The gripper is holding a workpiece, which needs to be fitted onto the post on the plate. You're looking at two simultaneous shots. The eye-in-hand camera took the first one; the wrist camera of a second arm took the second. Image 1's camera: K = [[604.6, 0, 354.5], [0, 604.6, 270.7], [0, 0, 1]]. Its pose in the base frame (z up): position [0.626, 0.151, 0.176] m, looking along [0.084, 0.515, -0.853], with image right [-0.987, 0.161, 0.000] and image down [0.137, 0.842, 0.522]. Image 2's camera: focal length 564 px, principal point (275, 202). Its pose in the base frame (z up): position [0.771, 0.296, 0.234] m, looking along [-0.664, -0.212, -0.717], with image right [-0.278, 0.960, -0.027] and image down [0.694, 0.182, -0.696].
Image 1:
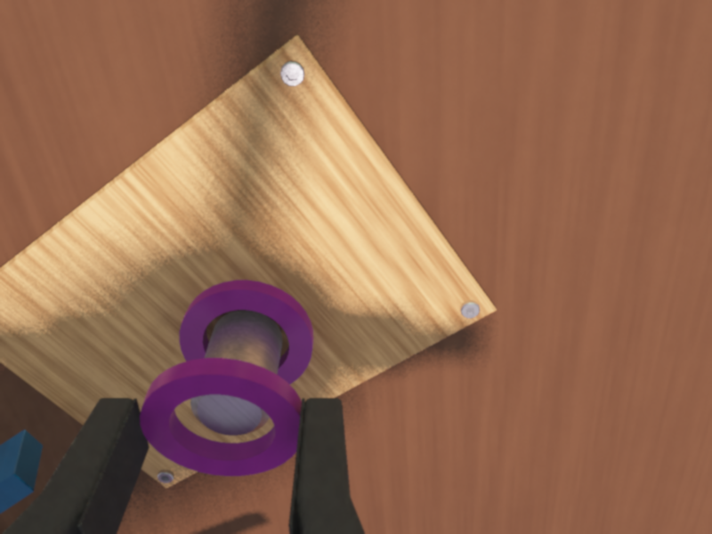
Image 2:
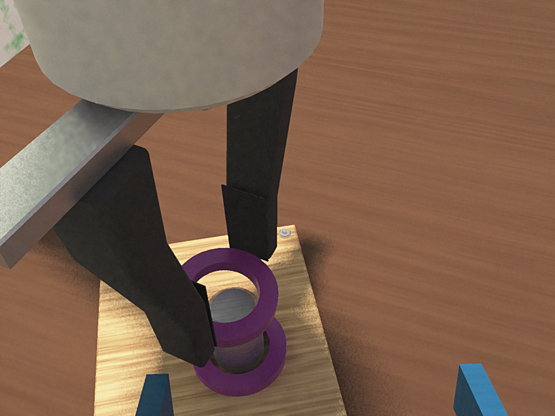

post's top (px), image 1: (229, 412)
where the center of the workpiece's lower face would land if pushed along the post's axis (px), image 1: (228, 403)
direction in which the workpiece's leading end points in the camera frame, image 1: [0.00, -0.62, 0.79]
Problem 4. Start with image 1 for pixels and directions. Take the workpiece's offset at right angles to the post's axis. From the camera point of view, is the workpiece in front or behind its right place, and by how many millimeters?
In front, 3 mm
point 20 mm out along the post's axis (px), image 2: (227, 270)
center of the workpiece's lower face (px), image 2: (224, 299)
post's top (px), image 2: (232, 306)
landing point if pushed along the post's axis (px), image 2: (225, 303)
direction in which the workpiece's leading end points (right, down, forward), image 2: [-0.08, 0.66, 0.75]
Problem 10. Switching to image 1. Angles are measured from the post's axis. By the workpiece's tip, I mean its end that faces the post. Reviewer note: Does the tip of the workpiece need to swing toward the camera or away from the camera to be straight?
The tip needs to swing 6° away from the camera.
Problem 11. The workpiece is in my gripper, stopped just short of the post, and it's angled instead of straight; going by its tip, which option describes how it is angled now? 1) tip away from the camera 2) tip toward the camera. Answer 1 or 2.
2
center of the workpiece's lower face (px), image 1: (226, 411)
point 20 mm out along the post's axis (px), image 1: (212, 482)
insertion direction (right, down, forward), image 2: [0.03, 0.70, 0.72]
